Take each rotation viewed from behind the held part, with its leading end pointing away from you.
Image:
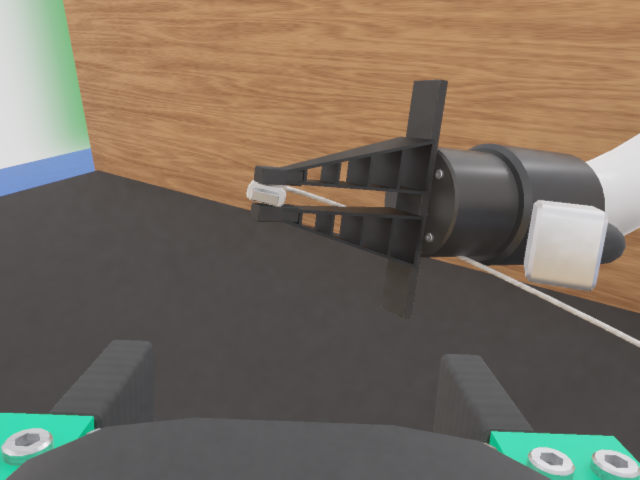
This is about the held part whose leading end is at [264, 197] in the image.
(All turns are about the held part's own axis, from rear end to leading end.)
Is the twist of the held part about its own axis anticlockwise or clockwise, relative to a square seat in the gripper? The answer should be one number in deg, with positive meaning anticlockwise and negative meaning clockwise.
7.1
